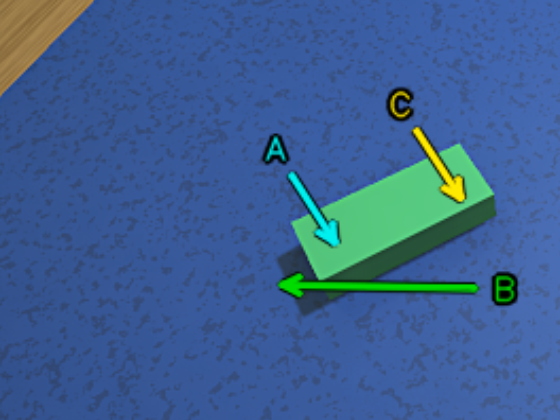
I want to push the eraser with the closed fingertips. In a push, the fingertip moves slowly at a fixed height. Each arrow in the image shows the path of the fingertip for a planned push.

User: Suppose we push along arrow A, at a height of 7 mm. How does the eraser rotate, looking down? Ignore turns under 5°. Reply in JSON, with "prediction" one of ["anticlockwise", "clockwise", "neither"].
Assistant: {"prediction": "anticlockwise"}
